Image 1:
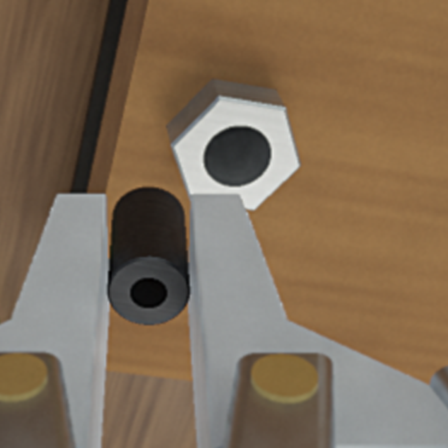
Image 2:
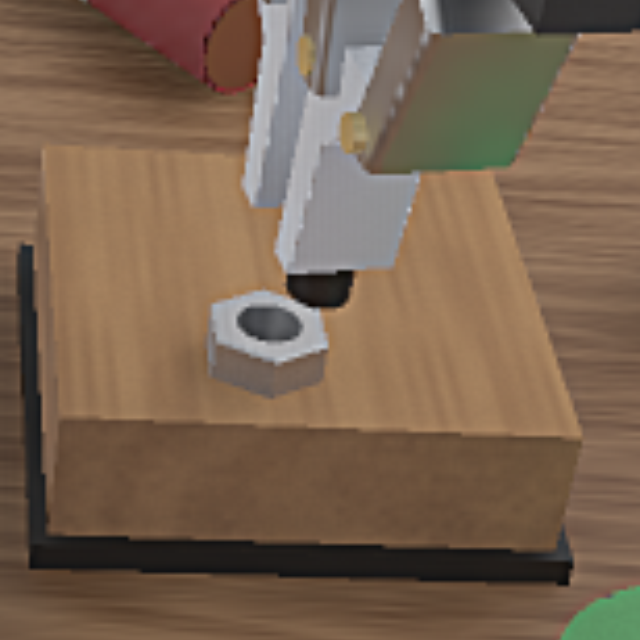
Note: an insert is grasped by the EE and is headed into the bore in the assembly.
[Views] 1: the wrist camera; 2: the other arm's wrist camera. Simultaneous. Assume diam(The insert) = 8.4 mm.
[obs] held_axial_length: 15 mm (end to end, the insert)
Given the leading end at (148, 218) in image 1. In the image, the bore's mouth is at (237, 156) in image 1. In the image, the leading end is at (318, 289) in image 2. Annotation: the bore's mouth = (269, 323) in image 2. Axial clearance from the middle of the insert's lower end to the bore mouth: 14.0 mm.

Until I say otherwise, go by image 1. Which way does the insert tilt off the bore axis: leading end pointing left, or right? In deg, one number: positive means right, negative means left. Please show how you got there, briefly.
Leading end at (148, 218)
10 mm back along its center line: (148, 266)
If it were straight, that would be at (156, 266)
The difference has a component of 7.9 px left
At about 9.47 px/mm, that's 7.9 / 9.47 = 0.8 mm
Its tail end leans asin(0.8 / 10) = 5° that way, so its leading end points right
=> +5

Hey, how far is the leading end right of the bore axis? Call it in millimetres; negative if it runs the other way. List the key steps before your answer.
Leading end at (148, 218), bore at (237, 156)
Gap along the axis ≈ 14.0 mm
Pushed straight in, it lands at (138, 163)
Its miss has a component of 96.7 px left
Scale that way ≈ 7.83 px/mm
Offset = 96.7 / 7.83 = 12.3 mm
=> -12.3

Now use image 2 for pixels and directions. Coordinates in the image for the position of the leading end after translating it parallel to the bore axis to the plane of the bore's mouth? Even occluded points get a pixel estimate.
(303, 377)

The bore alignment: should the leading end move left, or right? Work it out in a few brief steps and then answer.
Leading end at (318, 289), bore at (269, 323)
Gap along the axis ≈ 14.0 mm
Pushed straight in, it lands at (303, 377)
Its miss has a component of 41.8 px right
Scale that way ≈ 7.52 px/mm
Offset = 41.8 / 7.52 = 5.6 mm
=> left
